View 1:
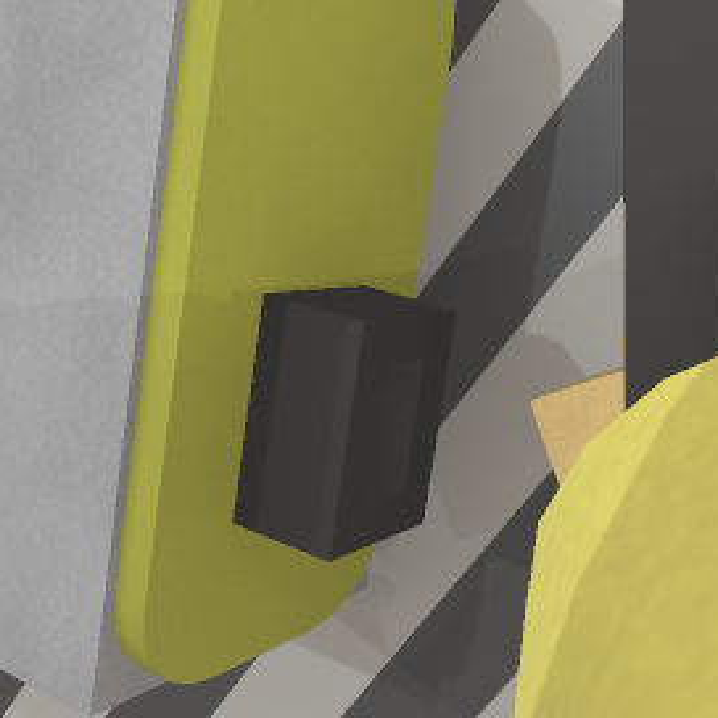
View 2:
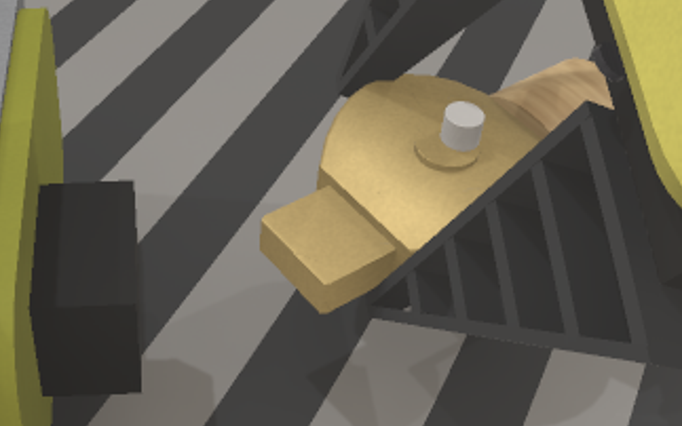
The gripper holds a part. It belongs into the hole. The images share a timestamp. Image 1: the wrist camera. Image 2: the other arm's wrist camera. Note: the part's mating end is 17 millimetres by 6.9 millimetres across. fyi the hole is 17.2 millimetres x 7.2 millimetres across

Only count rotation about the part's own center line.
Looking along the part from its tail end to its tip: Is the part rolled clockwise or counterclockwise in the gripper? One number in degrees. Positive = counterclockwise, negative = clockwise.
-18.6

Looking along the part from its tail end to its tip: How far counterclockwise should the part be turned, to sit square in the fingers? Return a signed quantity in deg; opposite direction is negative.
18.6

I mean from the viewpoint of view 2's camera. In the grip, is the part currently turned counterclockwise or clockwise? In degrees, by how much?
counterclockwise, 18.6°

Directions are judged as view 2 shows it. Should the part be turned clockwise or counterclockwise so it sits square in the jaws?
clockwise
